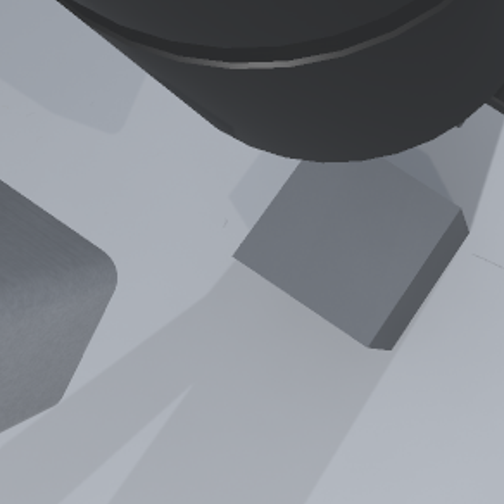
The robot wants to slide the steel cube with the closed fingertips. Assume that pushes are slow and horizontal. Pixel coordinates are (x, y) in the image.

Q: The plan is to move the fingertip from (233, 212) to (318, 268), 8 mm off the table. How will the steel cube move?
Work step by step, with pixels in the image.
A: In the image, it goes mostly right.
The center of mass is at (361, 243). Projected to the push's height, it's at (369, 249).
The push's line passes below the center of mass.
Pushing right, below the center of mass, turns it counterclockwise.
Answer: It slides, and turns counterclockwise by about 25° (seen from above).
